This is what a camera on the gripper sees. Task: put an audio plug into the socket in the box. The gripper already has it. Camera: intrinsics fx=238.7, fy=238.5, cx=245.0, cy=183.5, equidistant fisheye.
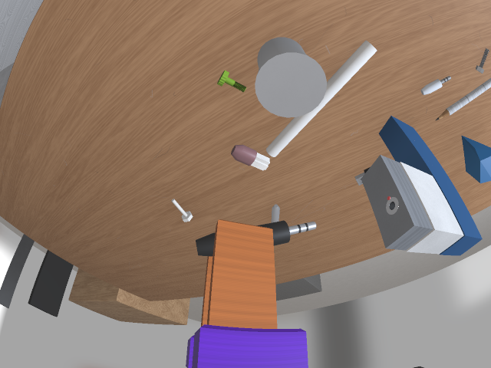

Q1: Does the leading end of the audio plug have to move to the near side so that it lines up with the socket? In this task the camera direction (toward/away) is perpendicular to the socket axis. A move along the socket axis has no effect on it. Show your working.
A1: Tip at (315, 225), socket at (392, 205)
Gap along the axis ≈ 40.7 mm
Pushed straight in, it lands at (380, 235)
Its miss has a component of 5.1 px to the far side
Scale that way ≈ 1.34 px/mm
Offset = 5.1 / 1.34 = 3.8 mm
=> Yes

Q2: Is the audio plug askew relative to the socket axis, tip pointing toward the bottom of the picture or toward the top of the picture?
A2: Up

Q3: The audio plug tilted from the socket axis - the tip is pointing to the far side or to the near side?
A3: Far side

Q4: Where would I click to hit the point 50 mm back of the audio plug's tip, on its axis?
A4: (196, 247)

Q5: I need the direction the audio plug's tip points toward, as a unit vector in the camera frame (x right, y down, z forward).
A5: [0.96, -0.13, 0.23]

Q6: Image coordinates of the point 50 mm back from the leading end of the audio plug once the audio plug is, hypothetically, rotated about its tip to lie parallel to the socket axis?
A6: (197, 202)

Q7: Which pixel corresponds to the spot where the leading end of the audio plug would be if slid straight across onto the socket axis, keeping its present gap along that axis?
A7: (327, 189)
